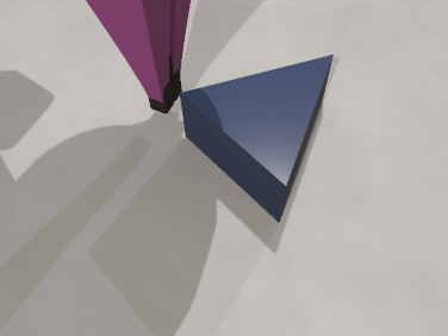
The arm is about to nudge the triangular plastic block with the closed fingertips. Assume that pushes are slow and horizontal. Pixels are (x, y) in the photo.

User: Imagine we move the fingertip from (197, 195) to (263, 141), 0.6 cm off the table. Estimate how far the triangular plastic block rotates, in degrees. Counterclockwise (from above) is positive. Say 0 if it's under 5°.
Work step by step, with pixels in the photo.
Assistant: In the photo, it goes mostly right.
The center of mass is at (265, 129). Projected to the push's height, it's at (264, 141).
The push's line passes through the center of mass.
Pushing right, through the center of mass, slides it with almost no turn.
Answer: 0
